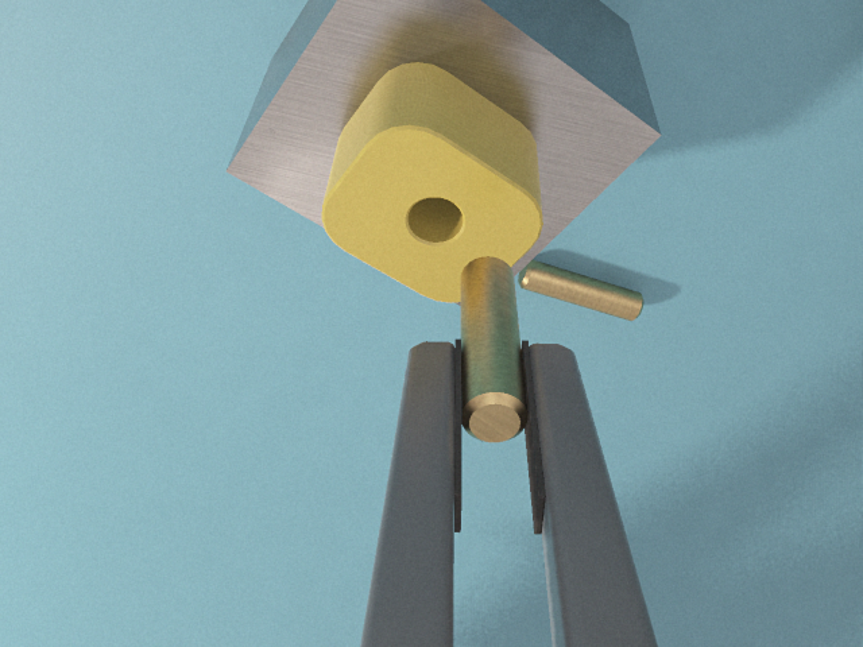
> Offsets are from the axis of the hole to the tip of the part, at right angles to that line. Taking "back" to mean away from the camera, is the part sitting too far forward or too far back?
too far back
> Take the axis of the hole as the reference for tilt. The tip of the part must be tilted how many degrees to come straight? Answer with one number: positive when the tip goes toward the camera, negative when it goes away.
+8°
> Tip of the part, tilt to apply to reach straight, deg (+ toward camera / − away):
8°
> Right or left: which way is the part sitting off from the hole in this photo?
right
